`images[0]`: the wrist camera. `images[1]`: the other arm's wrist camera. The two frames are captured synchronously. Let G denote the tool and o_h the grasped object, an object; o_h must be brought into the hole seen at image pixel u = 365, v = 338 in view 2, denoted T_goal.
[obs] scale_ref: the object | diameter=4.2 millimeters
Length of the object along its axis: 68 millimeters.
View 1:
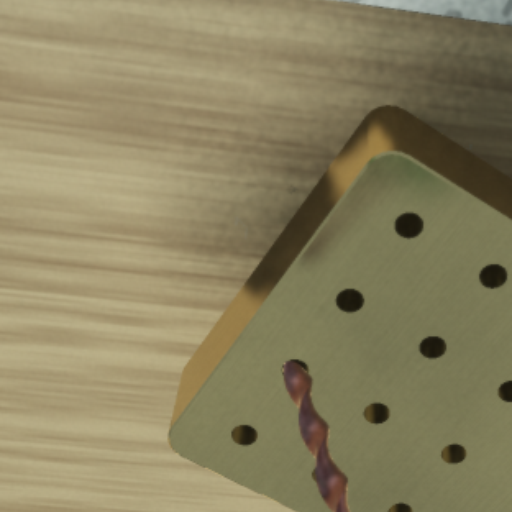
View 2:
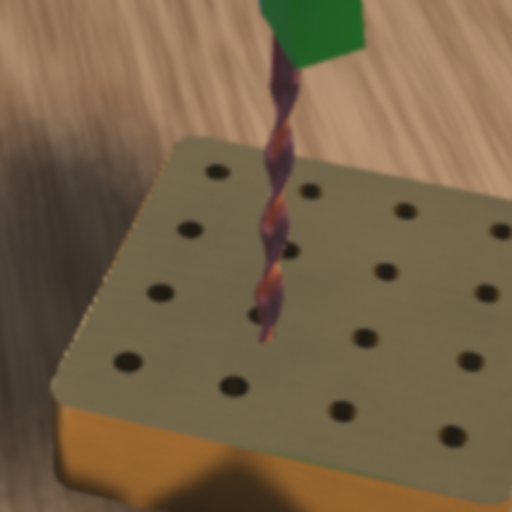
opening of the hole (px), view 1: [376, 413]
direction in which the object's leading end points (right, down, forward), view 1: [-0.29, -0.58, 0.76]
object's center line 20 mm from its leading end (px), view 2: [275, 206]
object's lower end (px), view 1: [294, 368]
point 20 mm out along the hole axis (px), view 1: [379, 491]
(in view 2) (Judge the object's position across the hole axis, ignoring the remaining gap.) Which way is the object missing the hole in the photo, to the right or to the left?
It's missing it to the left.
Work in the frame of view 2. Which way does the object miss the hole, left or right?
left
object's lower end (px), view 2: [266, 337]
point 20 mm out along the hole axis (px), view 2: [379, 240]
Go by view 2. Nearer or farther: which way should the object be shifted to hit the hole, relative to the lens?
Farther
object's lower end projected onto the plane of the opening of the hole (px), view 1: [299, 306]
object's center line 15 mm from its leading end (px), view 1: [317, 436]
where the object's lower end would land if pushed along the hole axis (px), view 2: [258, 423]
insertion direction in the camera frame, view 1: [-0.04, -0.52, 0.85]
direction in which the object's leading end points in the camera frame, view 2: [-0.06, 0.90, 0.43]
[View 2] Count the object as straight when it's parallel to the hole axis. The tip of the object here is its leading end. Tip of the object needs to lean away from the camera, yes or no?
Yes
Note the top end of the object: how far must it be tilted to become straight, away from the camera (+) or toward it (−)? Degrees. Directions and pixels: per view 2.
-16°
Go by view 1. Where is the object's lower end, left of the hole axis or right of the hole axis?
left
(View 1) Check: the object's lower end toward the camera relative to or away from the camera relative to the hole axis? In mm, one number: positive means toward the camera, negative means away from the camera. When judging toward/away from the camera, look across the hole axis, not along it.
22
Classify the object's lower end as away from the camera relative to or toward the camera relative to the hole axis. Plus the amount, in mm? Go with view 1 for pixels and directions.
22 mm toward
